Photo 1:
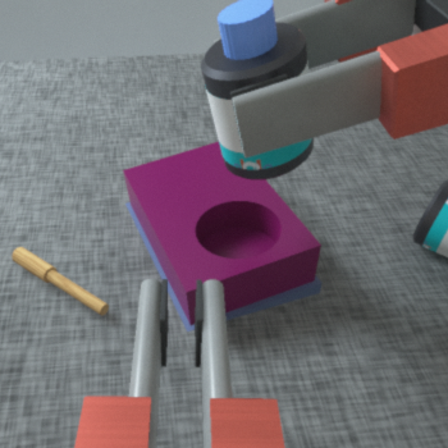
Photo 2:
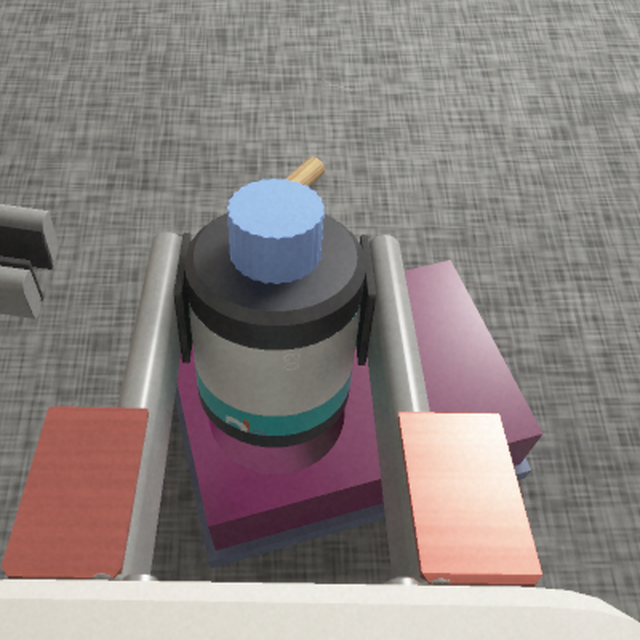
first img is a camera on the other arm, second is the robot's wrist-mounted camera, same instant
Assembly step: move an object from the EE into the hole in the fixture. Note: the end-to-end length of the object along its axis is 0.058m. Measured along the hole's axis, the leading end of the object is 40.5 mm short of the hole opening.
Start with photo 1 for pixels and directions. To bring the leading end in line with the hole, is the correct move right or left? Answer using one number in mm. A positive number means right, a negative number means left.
-13.1

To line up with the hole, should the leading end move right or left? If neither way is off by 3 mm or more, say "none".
Left

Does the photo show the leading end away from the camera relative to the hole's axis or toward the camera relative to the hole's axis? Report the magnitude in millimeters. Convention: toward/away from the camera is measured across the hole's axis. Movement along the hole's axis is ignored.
2.4 mm away

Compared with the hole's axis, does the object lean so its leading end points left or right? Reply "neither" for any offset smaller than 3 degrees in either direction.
Right
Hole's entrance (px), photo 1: [237, 228]
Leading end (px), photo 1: [268, 154]
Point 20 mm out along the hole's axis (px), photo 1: [237, 196]
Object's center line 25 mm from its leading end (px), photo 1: [259, 100]
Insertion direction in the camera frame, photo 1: [0.10, 0.62, 0.78]
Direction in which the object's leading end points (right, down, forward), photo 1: [0.28, 0.60, 0.75]
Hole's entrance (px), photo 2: [276, 407]
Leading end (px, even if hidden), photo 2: [273, 387]
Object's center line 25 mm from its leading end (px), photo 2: [274, 321]
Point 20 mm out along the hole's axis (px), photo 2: [275, 378]
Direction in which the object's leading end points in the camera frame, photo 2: [-0.01, 0.73, 0.69]
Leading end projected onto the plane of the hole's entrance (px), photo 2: [275, 447]
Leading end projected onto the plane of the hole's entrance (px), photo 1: [264, 224]
